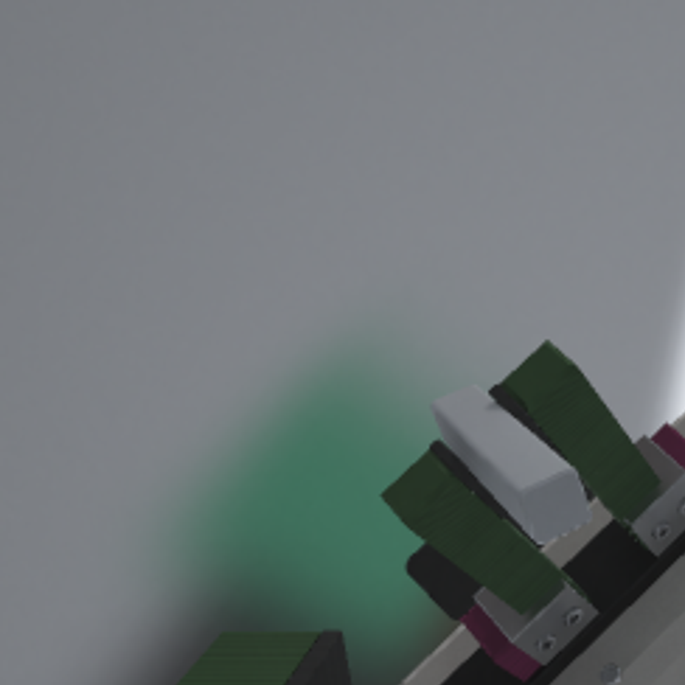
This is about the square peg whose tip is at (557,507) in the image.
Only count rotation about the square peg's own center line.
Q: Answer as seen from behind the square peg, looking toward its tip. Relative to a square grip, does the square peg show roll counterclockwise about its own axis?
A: yes

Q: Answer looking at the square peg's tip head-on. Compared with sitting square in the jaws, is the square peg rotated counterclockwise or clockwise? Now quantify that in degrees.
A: clockwise, 21°
